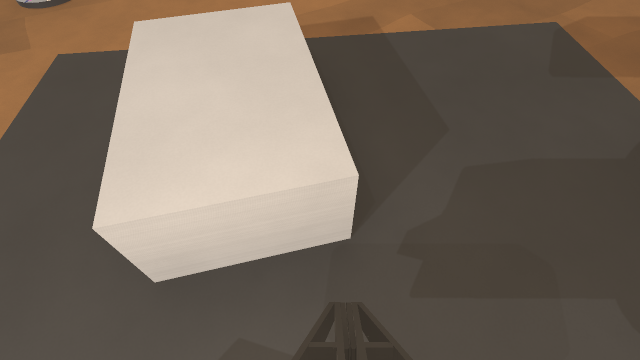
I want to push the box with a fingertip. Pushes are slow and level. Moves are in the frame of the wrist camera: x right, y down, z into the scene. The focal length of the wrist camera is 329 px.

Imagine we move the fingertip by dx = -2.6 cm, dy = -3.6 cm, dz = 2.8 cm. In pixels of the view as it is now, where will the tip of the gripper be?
(275, 192)

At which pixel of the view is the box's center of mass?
(232, 120)

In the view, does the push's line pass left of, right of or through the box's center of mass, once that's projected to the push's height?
Through it

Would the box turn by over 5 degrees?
No.

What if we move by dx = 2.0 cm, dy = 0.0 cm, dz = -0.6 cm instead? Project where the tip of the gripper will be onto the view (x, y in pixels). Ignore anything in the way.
(414, 318)

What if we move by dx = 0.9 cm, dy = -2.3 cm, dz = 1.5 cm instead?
(368, 230)

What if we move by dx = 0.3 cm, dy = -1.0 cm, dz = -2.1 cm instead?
(362, 305)

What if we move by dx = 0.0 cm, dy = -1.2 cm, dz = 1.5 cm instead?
(342, 261)

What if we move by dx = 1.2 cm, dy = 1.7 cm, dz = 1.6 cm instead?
(376, 341)

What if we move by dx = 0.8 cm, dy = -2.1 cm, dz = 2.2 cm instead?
(361, 232)
